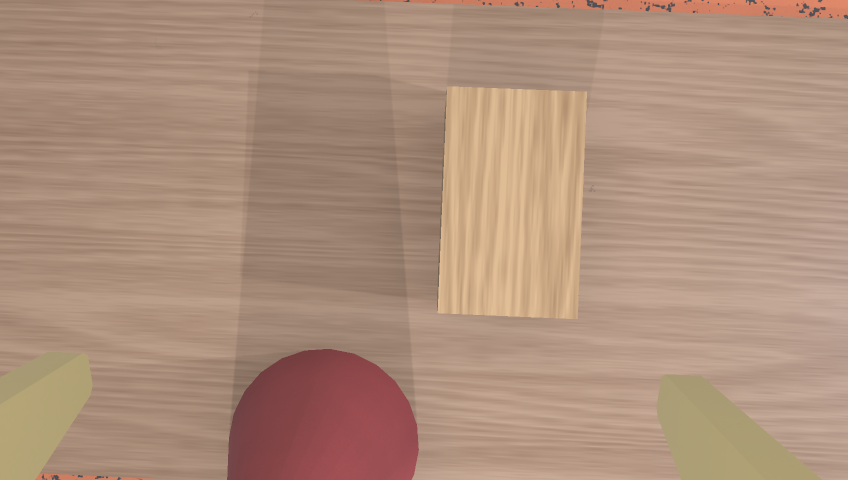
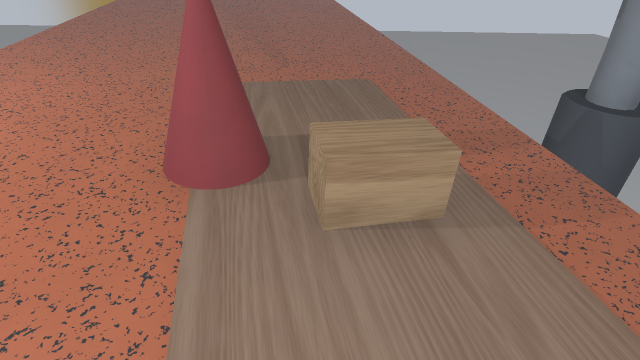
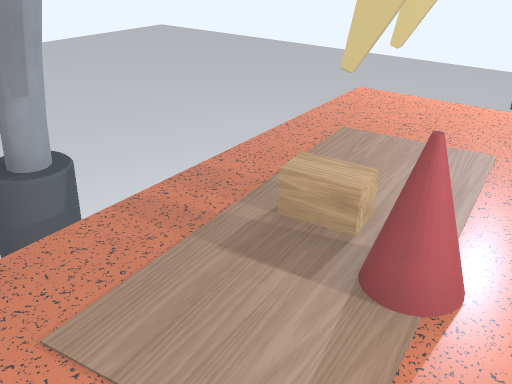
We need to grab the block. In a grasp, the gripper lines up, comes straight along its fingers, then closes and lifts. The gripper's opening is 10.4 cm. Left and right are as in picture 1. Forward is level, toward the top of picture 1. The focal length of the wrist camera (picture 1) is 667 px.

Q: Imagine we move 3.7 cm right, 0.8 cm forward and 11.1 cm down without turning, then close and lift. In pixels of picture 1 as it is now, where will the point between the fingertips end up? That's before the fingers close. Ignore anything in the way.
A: [508, 292]

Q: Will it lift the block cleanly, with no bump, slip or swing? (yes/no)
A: no
